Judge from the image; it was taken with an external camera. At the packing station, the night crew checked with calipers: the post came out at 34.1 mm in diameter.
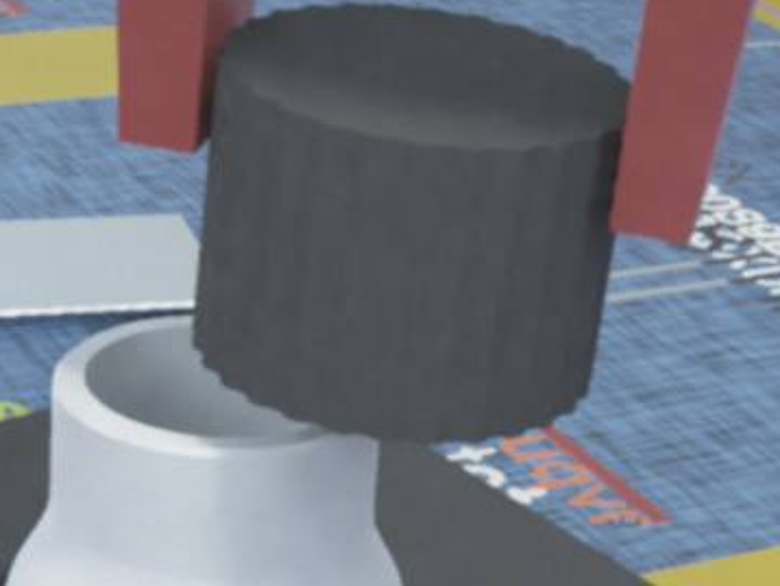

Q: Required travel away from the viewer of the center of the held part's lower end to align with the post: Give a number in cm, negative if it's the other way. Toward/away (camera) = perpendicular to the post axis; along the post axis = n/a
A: 0.53
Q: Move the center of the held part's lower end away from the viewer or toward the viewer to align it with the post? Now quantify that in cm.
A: 0.53 cm away
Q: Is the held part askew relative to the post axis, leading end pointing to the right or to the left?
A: left
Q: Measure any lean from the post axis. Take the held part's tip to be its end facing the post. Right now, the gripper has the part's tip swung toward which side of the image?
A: Left
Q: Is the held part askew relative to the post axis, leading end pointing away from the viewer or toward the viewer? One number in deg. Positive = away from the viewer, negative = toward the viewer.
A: 1
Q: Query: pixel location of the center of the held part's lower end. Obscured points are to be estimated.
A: (392, 352)
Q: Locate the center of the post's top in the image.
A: (219, 379)
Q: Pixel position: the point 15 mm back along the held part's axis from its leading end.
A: (410, 215)
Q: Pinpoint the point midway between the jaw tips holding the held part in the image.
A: (420, 160)
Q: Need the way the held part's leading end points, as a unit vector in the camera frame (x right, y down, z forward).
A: [-0.13, 0.89, 0.45]
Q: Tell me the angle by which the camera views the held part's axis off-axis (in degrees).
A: 65
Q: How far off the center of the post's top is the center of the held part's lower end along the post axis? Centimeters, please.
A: 0.68 cm
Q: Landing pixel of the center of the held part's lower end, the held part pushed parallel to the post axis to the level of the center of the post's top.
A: (387, 412)
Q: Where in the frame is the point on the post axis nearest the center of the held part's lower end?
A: (222, 319)
